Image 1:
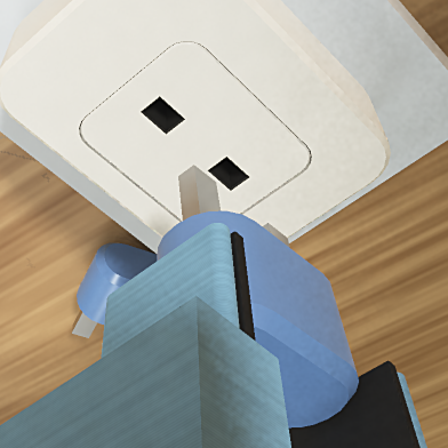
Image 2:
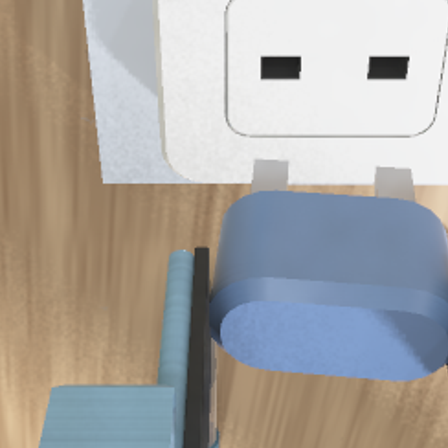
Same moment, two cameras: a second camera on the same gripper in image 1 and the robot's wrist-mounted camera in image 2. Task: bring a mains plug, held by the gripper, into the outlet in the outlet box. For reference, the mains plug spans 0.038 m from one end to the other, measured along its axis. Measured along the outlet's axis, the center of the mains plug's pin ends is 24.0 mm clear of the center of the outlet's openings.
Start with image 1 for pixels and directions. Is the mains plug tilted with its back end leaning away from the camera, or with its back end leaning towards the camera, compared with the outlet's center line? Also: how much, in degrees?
Away, 5°
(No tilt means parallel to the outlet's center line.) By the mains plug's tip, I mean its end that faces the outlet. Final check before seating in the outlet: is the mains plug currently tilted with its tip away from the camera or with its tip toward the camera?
It is tilted with its tip 5° toward the camera.
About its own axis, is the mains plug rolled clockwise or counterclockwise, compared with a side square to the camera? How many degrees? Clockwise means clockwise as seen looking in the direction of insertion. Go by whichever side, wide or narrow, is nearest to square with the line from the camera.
Counterclockwise, 33°
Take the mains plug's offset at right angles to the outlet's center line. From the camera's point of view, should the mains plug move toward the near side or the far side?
Toward the far side.
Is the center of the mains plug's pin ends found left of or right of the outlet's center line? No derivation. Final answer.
Right
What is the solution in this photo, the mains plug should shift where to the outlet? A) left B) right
A
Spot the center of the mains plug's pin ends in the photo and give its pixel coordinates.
(234, 206)
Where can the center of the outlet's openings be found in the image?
(196, 145)
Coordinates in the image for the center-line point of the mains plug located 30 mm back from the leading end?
(258, 337)
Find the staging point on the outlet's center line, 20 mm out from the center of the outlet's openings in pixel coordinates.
(199, 203)
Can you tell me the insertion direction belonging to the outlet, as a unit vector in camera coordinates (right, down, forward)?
[0.00, -0.51, 0.86]
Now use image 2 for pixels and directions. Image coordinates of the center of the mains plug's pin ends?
(331, 170)
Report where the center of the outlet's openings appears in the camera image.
(334, 67)
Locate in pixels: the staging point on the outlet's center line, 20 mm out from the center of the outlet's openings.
(346, 128)
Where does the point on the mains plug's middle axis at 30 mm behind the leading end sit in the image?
(332, 300)
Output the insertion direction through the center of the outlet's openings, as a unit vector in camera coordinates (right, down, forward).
[0.00, -0.51, 0.86]
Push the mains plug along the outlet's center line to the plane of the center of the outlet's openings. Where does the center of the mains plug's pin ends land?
(319, 94)
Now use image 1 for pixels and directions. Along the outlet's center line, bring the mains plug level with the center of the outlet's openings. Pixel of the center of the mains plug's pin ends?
(226, 135)
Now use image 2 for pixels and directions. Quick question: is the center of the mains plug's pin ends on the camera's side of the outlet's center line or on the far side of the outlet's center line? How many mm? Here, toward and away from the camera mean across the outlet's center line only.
Far side, 6.0 mm
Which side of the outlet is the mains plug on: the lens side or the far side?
the far side
